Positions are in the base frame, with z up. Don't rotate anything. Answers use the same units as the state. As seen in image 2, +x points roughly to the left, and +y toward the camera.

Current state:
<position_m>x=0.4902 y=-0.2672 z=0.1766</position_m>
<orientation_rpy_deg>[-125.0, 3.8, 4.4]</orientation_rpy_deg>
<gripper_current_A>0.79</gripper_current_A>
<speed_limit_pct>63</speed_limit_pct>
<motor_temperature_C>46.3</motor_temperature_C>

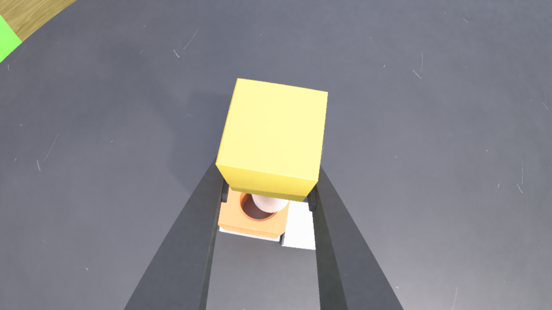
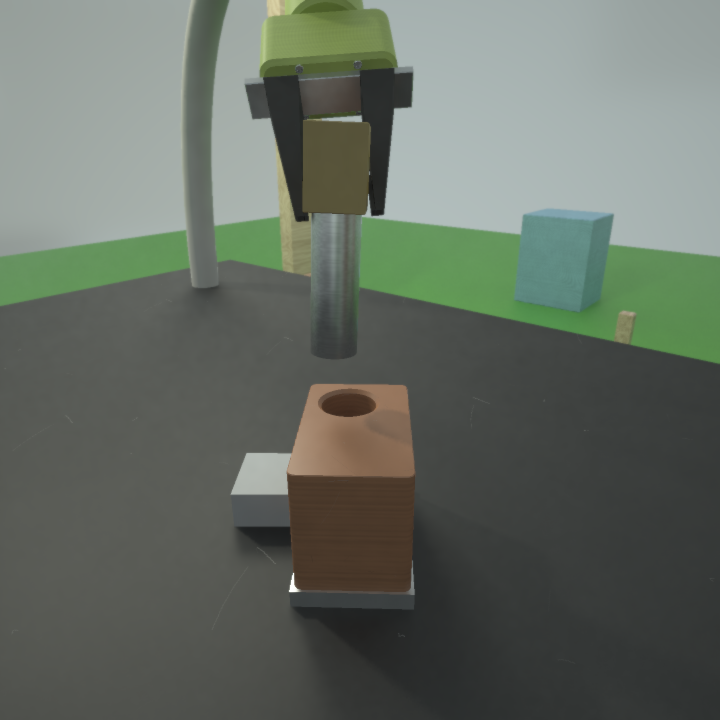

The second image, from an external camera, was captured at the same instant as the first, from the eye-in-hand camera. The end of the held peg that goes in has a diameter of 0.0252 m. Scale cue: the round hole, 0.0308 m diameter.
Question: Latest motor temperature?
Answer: 46.3 C
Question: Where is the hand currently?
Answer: x=0.4902 y=-0.2672 z=0.1766
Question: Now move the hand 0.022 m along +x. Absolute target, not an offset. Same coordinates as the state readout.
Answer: x=0.5122 y=-0.2672 z=0.1766
